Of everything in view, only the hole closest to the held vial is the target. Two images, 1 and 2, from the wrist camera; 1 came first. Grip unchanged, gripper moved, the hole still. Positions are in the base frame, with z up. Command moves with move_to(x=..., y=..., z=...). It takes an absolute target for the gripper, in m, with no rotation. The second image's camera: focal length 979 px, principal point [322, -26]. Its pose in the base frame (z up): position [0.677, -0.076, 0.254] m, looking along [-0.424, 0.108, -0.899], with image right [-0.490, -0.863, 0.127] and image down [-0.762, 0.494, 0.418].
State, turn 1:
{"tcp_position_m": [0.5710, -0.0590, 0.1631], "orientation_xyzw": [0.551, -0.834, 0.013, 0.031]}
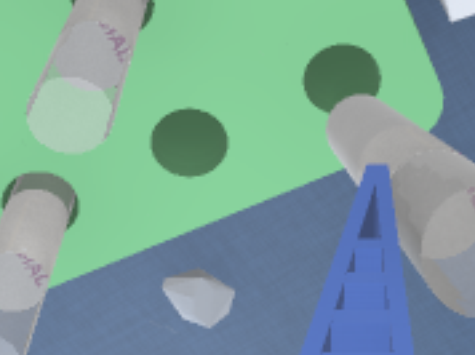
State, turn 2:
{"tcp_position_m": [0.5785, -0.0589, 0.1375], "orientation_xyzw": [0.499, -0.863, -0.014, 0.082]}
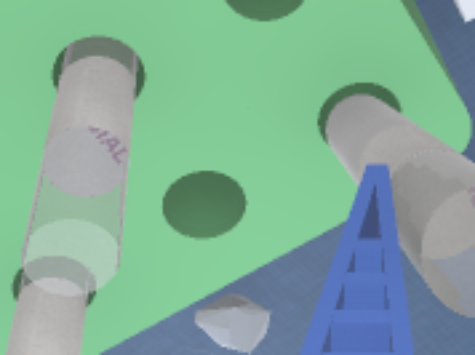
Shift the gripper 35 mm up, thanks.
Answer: move_to(x=0.5785, y=-0.0589, z=0.1725)
